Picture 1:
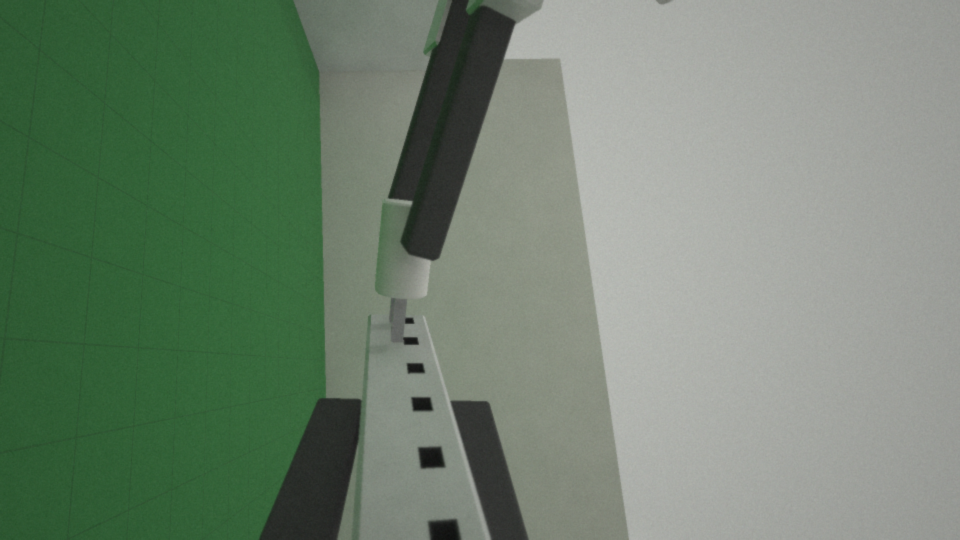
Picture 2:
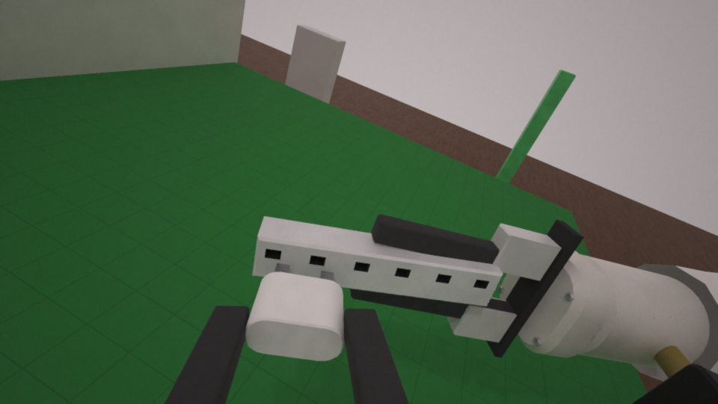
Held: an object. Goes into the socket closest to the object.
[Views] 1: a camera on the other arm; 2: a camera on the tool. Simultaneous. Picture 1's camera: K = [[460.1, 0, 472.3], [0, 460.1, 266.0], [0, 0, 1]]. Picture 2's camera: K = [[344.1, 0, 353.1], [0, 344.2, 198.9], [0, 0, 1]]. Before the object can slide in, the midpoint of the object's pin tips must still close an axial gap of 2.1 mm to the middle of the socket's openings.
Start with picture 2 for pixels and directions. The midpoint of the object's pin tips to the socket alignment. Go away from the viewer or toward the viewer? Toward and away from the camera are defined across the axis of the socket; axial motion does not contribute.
toward
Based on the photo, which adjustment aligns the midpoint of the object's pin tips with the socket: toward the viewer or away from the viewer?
toward
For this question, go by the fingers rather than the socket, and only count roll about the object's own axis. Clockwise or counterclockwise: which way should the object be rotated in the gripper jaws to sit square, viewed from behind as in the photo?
Counterclockwise
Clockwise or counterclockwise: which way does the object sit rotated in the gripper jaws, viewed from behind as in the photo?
Clockwise
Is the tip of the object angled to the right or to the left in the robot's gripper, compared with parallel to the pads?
right
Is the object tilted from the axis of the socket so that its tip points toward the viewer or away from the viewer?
away
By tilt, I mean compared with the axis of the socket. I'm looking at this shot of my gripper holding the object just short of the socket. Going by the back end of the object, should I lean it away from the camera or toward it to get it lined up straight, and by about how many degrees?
Away from the camera, 3°
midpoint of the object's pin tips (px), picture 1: (395, 329)
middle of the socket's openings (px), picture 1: (408, 330)
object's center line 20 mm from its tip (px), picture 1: (400, 276)
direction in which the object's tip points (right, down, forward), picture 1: [-0.12, 0.98, 0.15]
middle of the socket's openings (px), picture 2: (295, 257)
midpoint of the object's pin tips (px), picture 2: (305, 270)
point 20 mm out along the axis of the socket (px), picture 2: (292, 284)
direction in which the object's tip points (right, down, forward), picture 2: [-0.05, -0.38, 0.92]
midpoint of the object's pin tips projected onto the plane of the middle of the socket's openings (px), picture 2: (305, 267)
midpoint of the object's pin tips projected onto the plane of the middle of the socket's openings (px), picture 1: (395, 335)
